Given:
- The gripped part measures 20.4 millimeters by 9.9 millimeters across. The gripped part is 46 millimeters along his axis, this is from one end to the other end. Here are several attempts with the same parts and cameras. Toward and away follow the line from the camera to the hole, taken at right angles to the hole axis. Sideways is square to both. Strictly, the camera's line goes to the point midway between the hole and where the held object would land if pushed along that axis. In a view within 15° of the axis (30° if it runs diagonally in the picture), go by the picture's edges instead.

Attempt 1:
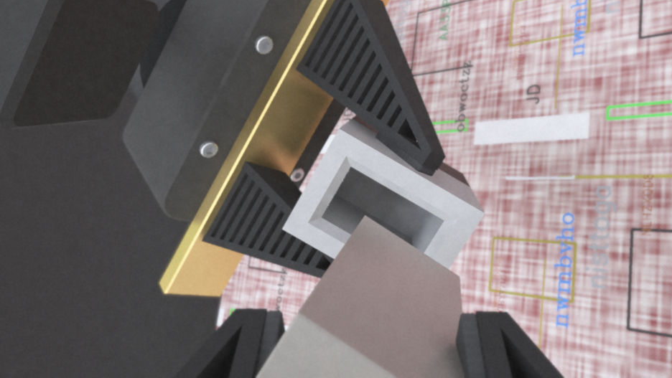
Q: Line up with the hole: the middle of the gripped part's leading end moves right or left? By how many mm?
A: 4 mm left
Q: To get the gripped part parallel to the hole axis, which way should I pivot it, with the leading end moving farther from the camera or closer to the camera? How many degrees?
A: 2.1° closer
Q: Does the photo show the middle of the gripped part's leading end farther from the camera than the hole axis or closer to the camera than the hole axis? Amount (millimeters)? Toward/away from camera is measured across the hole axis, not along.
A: 2 mm farther
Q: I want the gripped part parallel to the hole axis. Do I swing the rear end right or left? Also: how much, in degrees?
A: 4.2° right
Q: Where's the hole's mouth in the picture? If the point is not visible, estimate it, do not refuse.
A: x=381, y=221
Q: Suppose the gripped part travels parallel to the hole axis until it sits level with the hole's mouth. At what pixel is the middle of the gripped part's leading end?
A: x=399, y=232

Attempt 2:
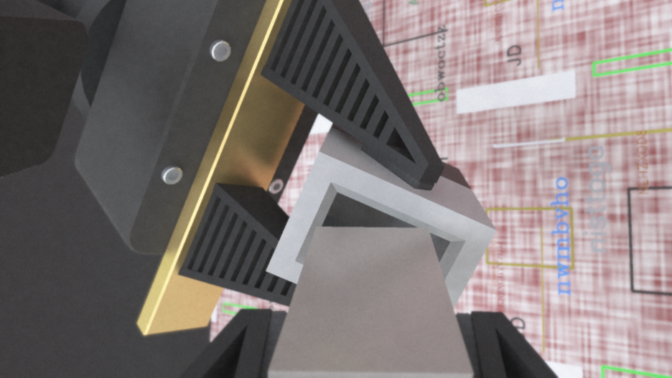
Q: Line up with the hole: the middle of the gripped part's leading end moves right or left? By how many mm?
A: 1 mm right
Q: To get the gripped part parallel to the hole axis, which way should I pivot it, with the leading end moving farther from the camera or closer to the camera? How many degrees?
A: 1.9° closer
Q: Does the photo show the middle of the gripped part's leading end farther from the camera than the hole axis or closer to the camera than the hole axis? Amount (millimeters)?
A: 2 mm closer
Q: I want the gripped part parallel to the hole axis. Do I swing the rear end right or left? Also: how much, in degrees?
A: 0.2° left
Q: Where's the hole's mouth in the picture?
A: x=379, y=250
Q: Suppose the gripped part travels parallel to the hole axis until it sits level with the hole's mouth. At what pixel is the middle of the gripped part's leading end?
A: x=372, y=242

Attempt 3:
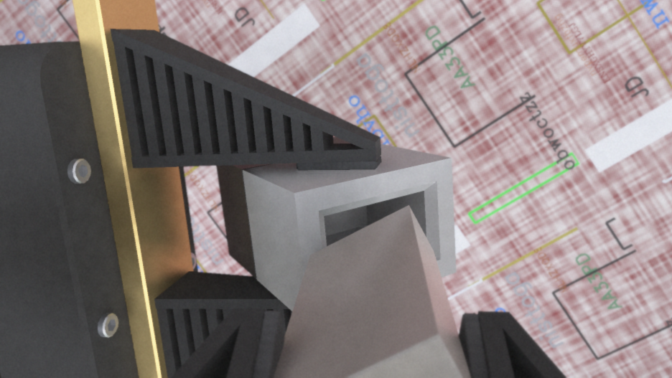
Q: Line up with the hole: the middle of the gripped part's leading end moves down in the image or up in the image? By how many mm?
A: 4 mm up
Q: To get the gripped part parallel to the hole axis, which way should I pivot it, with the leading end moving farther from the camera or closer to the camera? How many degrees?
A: 28.0° closer
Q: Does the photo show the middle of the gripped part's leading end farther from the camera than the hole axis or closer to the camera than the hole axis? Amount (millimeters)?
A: 7 mm closer
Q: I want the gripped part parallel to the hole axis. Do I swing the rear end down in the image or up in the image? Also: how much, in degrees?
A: 18.0° up
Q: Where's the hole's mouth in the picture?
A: x=384, y=237
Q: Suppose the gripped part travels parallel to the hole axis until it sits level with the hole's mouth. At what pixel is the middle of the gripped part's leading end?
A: x=352, y=242

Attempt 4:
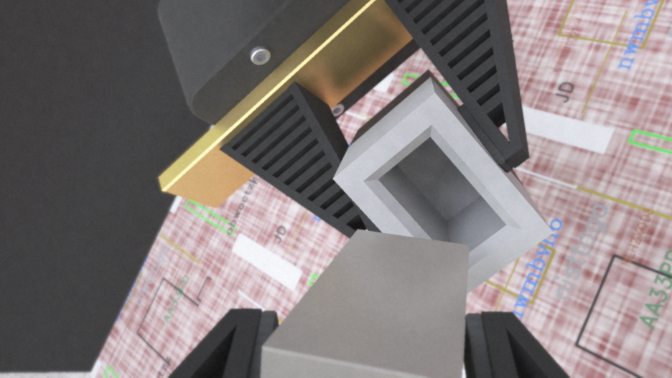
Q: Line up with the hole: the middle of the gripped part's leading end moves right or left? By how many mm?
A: 7 mm right
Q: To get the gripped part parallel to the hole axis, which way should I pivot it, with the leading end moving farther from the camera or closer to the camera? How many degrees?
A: 7.2° closer
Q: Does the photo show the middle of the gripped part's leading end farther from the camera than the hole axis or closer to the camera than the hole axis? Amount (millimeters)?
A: 6 mm farther
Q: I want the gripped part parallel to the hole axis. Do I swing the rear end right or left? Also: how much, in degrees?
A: 6.1° right
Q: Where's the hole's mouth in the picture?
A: x=442, y=205
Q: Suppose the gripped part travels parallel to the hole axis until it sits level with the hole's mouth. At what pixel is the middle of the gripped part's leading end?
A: x=410, y=236

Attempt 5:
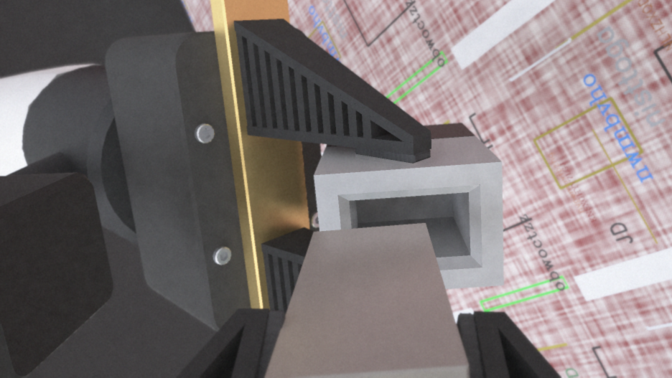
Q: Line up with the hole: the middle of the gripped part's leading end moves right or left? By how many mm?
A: 8 mm right
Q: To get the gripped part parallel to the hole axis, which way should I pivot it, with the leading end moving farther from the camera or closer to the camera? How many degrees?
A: 1.9° closer
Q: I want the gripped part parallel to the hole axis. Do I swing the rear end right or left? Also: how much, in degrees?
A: 0.0°
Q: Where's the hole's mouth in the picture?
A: x=411, y=231
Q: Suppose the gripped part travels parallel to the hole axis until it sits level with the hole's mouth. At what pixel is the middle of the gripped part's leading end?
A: x=371, y=232

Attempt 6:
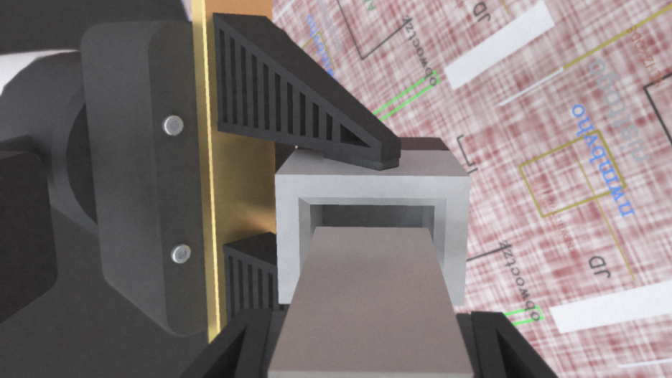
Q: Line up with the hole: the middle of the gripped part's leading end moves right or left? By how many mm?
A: 0 mm
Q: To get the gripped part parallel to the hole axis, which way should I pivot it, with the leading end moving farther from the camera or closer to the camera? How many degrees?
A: 0.0°
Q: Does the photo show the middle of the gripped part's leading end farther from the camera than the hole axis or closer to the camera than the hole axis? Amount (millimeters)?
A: 0 mm
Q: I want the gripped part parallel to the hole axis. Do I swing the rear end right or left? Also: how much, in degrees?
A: 0.0°
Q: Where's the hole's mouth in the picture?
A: x=371, y=241
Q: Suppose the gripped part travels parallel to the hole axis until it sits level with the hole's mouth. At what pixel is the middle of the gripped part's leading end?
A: x=371, y=241

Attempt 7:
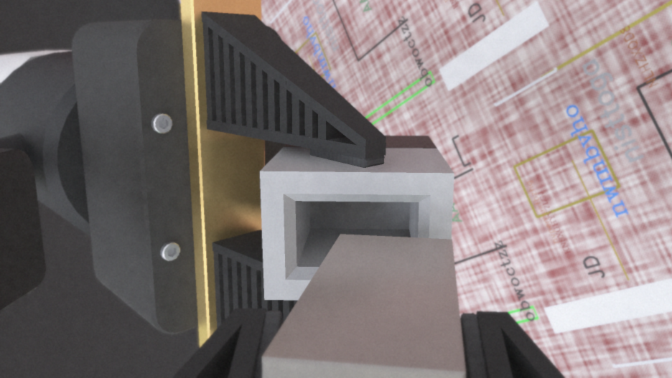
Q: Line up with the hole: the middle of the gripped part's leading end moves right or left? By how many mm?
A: 7 mm left
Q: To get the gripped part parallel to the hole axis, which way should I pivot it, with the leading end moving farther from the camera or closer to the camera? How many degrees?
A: 3.0° closer
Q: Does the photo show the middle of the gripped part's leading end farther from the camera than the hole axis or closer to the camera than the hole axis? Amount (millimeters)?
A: 2 mm farther
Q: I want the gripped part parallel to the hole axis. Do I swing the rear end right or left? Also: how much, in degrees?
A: 6.5° right
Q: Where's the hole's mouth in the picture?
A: x=356, y=238
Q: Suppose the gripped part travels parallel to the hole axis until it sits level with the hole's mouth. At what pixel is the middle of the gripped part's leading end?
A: x=393, y=249

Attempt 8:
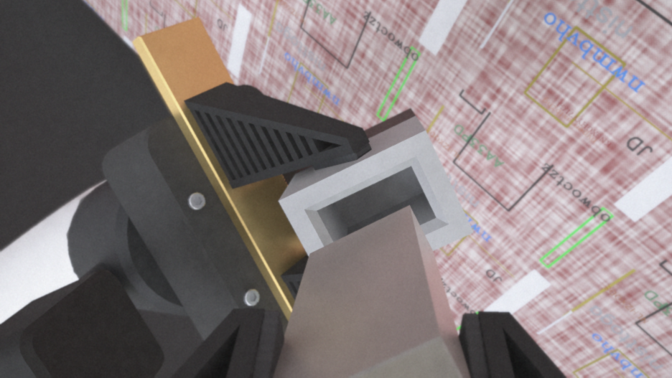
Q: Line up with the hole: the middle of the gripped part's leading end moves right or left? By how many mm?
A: 1 mm right
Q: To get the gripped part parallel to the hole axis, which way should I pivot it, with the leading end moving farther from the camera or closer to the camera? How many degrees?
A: 0.0°
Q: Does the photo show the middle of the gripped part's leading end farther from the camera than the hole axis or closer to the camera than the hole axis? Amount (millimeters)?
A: 1 mm closer
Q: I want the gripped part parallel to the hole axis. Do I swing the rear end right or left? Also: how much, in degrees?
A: 0.0°
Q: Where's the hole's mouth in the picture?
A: x=376, y=216
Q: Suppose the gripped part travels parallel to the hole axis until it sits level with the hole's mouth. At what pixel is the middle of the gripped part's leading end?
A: x=371, y=212
